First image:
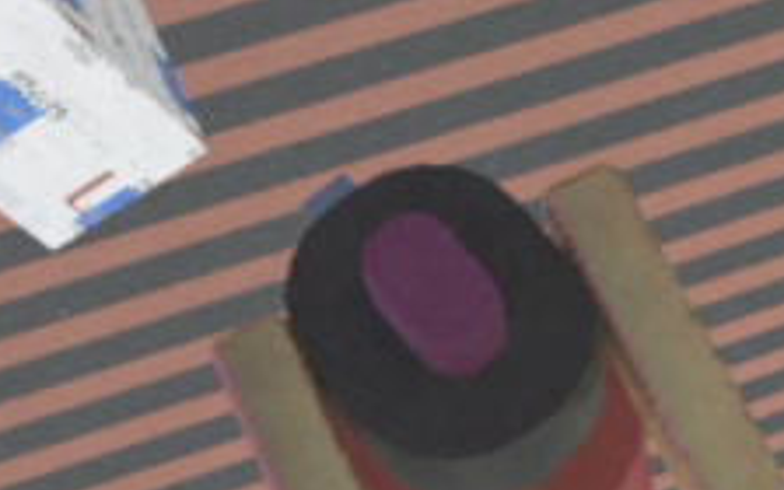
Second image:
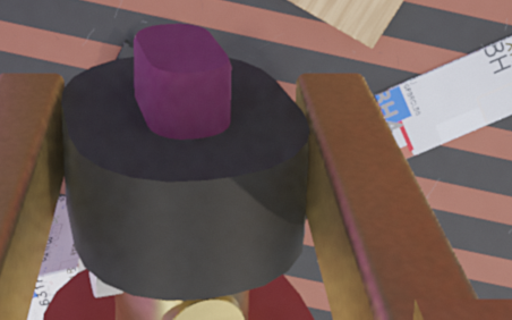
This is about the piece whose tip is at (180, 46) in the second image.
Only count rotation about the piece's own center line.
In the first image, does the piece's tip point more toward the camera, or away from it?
Toward
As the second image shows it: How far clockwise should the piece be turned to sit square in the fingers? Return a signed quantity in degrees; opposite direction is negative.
14
